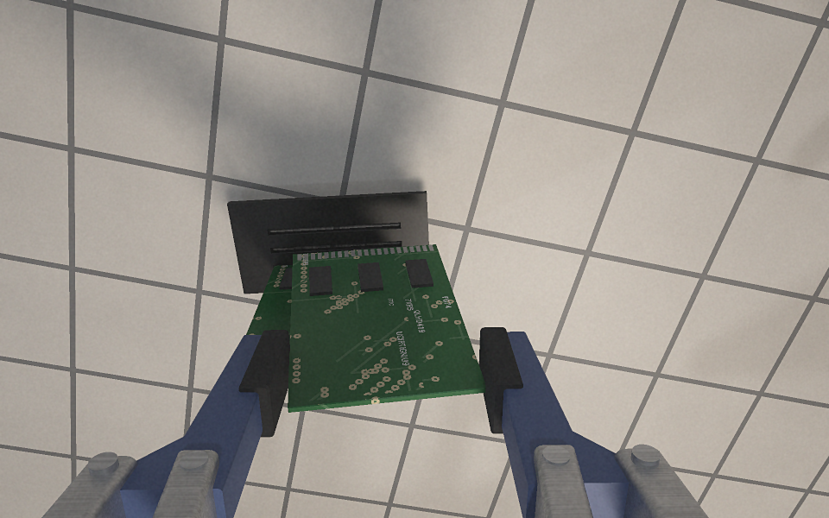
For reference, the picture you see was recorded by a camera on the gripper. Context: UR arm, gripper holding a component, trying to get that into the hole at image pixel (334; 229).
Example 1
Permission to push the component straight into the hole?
Not yet. Swing the component's back end 8° left and 4° to the near side, pivoting on its leading end. Roll it 3° counterclockwise, as seen from its back end. Move the component 11.1 mm left and 2.9 mm to the far side. Then push it straight in.

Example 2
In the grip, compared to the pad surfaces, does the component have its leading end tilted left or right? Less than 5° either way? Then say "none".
Left
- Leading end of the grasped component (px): (365,251)
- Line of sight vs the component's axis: 30°
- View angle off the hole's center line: 24°
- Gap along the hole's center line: 18.9 mm
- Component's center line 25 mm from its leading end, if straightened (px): (360,289)
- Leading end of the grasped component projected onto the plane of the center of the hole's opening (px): (368,227)
